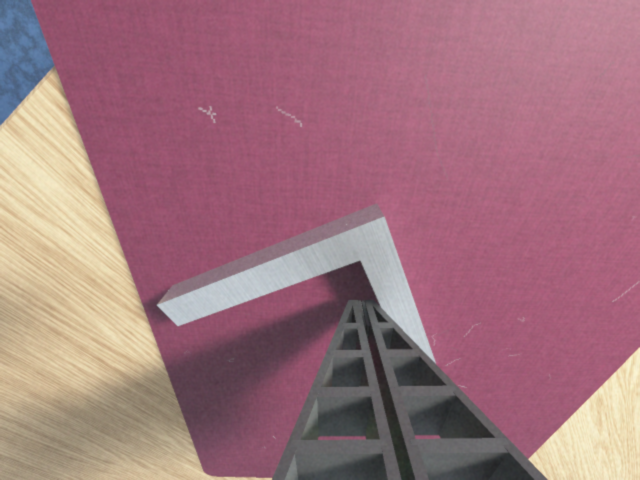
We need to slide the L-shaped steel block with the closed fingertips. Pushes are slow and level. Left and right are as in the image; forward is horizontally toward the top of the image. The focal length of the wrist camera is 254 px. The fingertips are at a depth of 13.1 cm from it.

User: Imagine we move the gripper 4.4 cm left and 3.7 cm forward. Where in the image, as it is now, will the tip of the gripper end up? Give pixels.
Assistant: (269, 245)

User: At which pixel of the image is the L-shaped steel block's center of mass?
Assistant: (340, 296)

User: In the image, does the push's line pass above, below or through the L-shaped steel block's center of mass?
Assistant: Through it

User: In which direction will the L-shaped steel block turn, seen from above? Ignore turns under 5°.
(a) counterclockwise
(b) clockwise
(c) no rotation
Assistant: c
